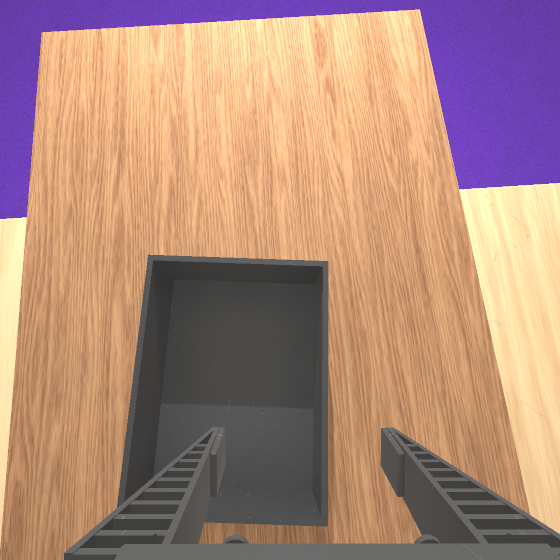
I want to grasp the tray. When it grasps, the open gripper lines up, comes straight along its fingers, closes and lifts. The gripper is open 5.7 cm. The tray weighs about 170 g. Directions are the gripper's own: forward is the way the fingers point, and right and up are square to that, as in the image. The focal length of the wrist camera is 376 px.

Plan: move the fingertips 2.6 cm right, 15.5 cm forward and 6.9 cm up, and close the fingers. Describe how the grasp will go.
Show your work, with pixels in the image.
Open fingertips: (286, 265) and (359, 265)
Their height above the table: 3.2 cm
Way in: a finger hits the tray at (286, 265).
Answer: A finger hits the tray on the way in.
